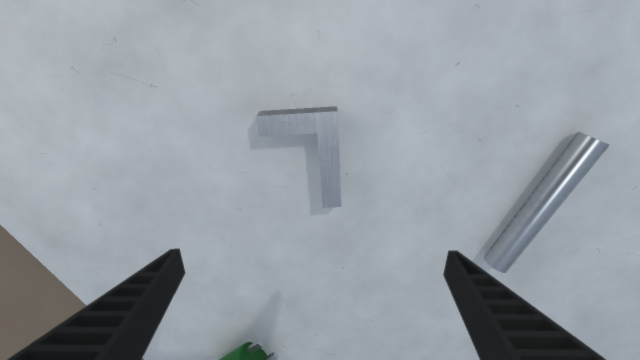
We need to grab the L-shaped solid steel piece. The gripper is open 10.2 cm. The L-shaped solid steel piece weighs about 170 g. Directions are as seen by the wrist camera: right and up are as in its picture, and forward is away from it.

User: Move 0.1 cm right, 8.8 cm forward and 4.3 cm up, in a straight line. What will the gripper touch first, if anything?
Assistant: Nothing

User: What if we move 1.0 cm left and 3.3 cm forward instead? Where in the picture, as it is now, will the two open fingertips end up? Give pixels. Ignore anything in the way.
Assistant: (190, 244) and (398, 245)

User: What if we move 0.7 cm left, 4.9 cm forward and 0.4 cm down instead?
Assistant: (207, 245) and (397, 246)
